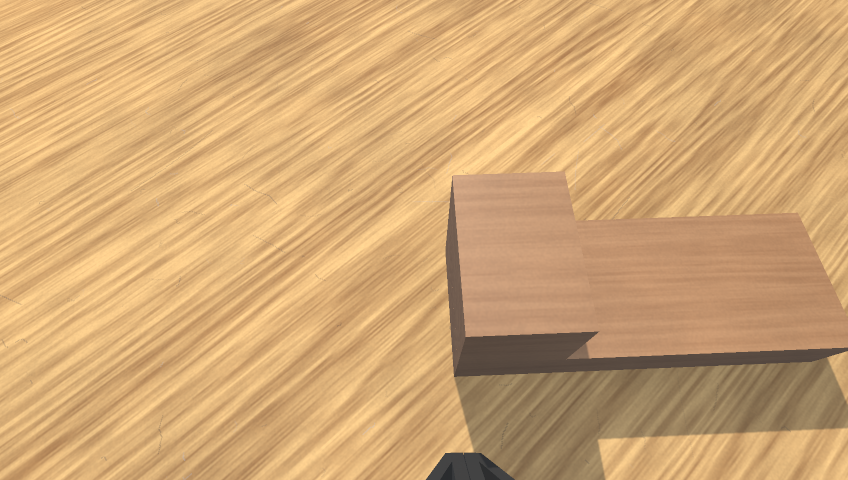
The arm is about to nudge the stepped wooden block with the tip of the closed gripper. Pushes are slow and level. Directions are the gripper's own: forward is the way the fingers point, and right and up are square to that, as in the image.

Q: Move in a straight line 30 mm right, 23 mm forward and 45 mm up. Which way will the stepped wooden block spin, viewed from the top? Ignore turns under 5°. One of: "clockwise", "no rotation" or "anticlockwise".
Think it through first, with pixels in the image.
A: The push goes from (463, 466) to (554, 281).
In the image, it goes mostly up.
The center of mass is at (599, 287). Projected to the push's height, it's at (592, 294).
The push's line passes left of the center of mass.
Pushing up, left of the center of mass, turns it clockwise.
Answer: clockwise

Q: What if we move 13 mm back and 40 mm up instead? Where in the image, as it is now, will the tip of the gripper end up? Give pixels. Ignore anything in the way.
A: (467, 316)
